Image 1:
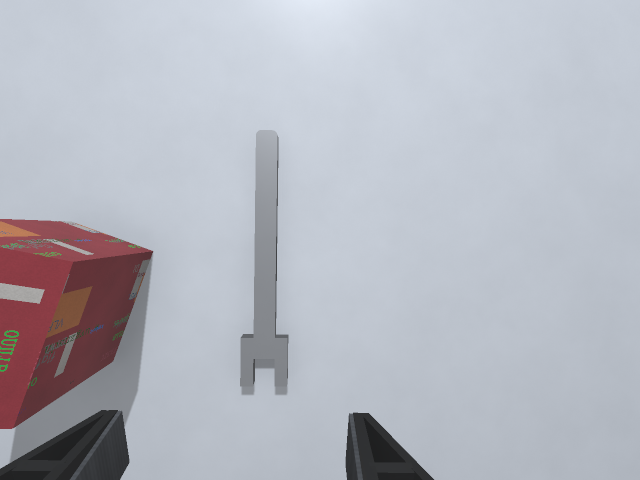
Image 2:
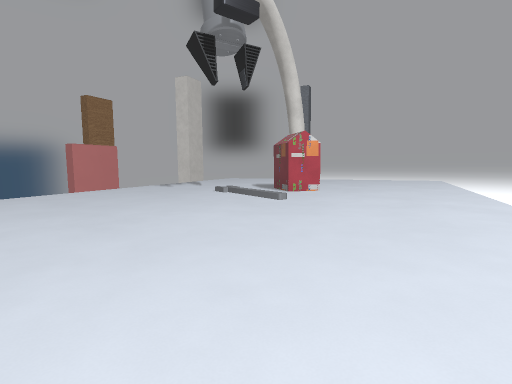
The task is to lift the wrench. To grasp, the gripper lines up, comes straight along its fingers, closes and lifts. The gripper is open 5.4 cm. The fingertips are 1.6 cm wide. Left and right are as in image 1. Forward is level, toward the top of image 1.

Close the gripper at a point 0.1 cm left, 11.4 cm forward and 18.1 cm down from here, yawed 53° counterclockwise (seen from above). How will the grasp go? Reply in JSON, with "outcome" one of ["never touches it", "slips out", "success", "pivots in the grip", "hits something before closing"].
{"outcome": "hits something before closing"}
